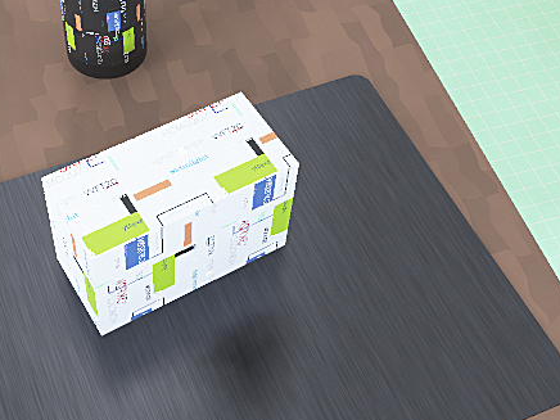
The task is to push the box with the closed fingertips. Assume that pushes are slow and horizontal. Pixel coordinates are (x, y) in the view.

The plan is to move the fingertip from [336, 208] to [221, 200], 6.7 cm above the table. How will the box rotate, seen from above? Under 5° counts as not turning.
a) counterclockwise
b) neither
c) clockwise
a
